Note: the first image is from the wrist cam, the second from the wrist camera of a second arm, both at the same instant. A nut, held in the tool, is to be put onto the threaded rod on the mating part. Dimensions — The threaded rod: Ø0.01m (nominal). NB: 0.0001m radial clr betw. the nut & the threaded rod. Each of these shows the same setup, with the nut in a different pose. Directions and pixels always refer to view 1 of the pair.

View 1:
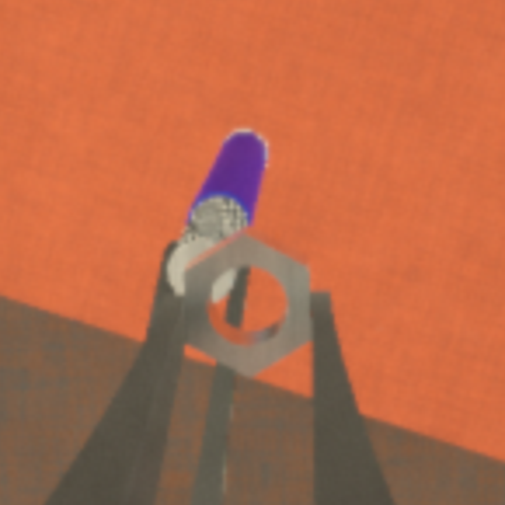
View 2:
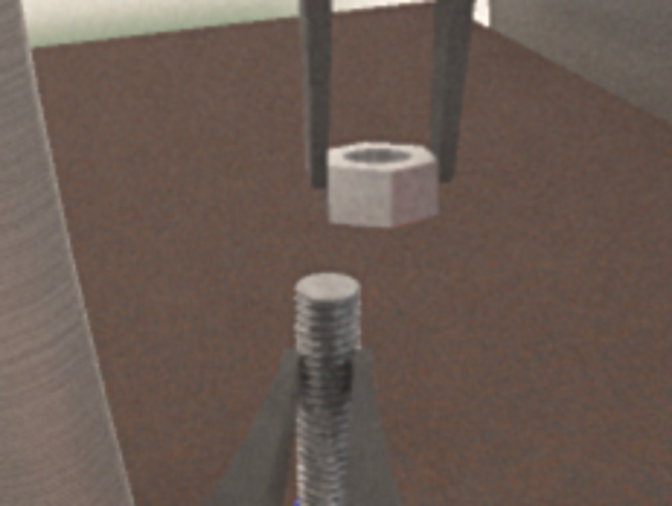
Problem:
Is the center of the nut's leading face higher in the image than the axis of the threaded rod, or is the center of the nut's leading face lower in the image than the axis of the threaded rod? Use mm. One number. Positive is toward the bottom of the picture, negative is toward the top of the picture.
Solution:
0

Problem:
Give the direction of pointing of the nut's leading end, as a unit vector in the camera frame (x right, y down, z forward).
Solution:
[0.02, -0.01, 1.00]

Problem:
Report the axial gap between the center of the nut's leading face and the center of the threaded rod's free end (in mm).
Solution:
11 mm

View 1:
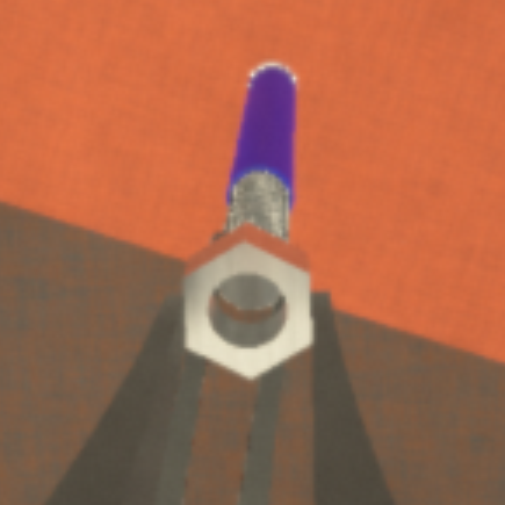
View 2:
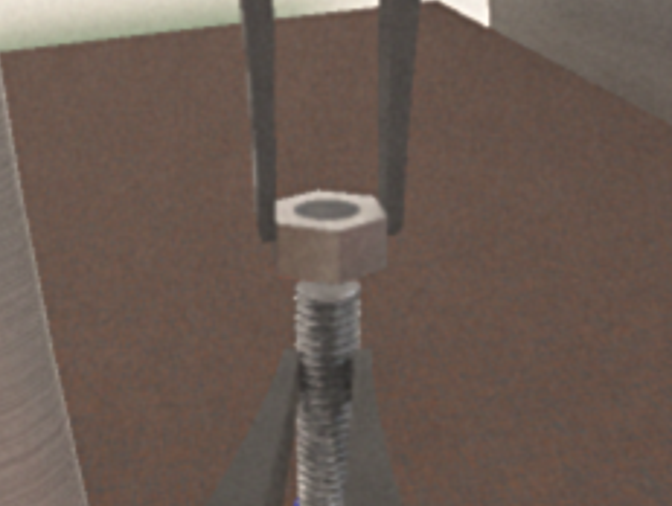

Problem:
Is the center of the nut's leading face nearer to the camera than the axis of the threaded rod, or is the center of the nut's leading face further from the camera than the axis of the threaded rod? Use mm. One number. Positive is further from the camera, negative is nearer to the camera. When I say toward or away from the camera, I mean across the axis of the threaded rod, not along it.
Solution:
0

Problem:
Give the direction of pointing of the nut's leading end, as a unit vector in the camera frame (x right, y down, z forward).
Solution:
[0.01, -0.18, 0.98]

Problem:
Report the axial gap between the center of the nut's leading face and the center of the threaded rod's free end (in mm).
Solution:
4 mm
